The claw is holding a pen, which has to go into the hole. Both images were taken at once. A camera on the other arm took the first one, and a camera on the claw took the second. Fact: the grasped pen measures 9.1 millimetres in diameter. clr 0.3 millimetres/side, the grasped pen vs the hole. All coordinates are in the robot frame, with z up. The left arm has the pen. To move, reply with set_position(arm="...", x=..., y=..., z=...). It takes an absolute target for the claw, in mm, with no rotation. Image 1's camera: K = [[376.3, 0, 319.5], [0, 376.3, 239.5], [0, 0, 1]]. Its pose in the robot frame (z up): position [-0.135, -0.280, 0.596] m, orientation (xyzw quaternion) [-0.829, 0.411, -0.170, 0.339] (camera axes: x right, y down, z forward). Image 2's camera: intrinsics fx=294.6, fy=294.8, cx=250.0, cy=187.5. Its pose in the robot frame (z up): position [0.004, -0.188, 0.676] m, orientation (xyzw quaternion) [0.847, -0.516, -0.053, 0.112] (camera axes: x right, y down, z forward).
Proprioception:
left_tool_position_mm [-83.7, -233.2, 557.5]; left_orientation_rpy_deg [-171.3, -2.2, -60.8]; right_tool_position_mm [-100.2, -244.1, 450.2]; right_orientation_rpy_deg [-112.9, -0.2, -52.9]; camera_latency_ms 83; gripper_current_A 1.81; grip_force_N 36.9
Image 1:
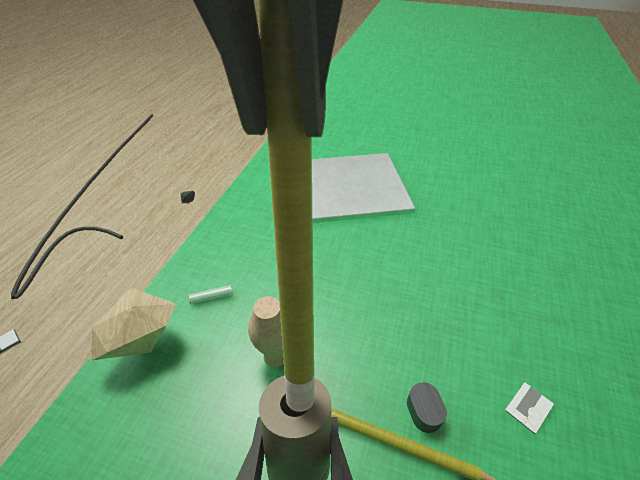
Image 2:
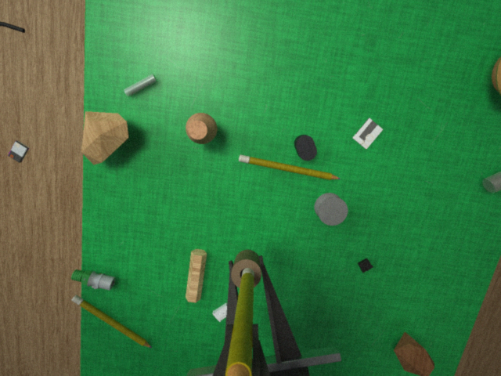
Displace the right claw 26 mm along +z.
set_position(arm="right", x=-100.2, y=-244.1, z=476.2)

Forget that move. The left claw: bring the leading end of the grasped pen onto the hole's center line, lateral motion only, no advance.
set_position(arm="left", x=-85.3, y=-232.3, z=557.7)
